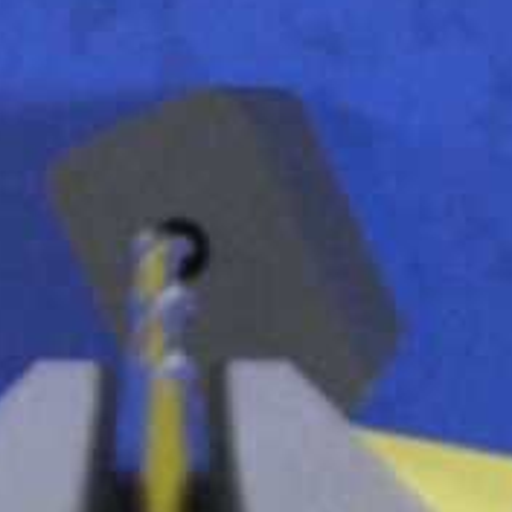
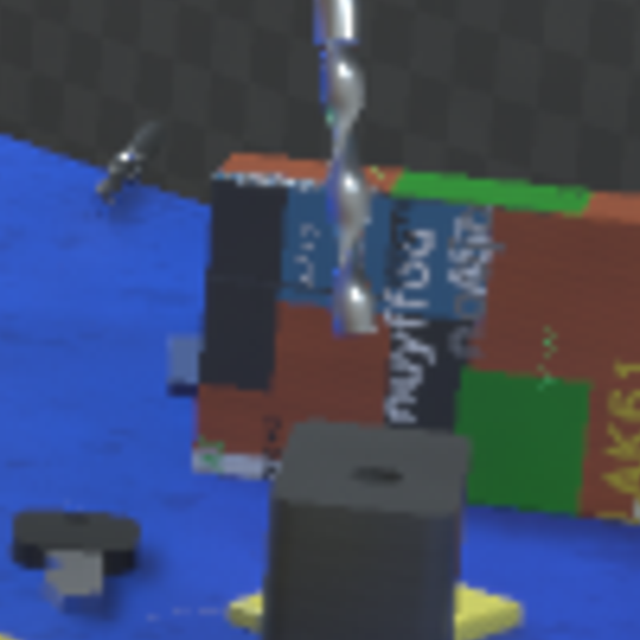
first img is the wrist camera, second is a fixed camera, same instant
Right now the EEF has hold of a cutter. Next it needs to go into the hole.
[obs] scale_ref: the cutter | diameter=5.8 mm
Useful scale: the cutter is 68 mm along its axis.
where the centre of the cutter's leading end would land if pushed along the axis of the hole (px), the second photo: (342, 474)
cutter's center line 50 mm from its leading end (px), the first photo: (162, 496)

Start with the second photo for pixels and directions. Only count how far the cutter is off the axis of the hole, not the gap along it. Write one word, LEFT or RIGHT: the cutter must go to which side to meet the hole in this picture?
RIGHT

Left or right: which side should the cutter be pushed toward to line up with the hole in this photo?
right

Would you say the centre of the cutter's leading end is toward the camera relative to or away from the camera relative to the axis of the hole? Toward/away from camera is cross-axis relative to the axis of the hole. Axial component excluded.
toward
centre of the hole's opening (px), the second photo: (377, 476)
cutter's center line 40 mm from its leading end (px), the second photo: (338, 25)

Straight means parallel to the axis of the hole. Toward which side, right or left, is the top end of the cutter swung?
left
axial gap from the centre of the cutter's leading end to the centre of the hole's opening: 19 mm
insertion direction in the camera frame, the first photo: [0.28, -0.25, 0.93]
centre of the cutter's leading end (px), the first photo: (162, 244)
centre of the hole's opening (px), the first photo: (178, 249)
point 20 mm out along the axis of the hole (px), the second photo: (389, 327)

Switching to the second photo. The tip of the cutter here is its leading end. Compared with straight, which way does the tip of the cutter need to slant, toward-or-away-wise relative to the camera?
Away from the camera

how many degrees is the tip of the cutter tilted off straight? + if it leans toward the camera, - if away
+19°
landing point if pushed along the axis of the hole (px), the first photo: (211, 226)
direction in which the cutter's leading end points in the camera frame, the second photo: [0.05, 1.00, -0.04]
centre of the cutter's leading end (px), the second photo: (354, 334)

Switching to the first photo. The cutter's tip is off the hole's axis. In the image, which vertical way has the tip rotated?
Up

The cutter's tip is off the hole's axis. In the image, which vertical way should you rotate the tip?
Down
